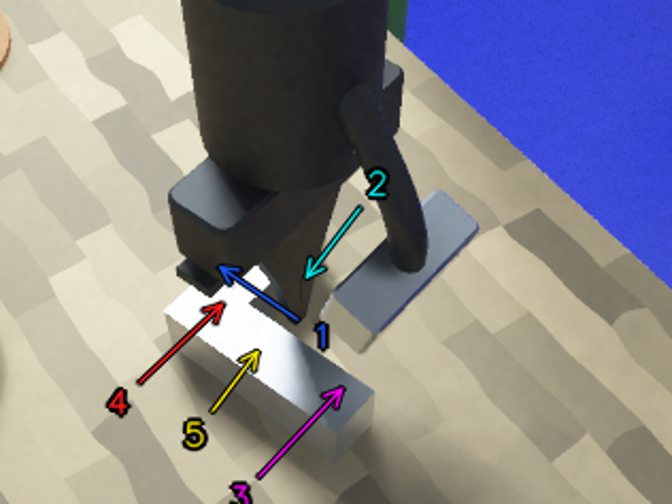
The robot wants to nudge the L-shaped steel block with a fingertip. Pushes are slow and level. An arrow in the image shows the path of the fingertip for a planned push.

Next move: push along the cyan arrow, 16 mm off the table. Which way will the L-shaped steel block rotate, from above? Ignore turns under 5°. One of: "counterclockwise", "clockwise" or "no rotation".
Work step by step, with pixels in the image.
The push goes from [359, 208] to [306, 276].
In the image, it goes mostly down.
The center of mass is at [268, 330].
The push's line passes through the center of mass.
Pushing down, through the center of mass, slides it with almost no turn.
Answer: no rotation
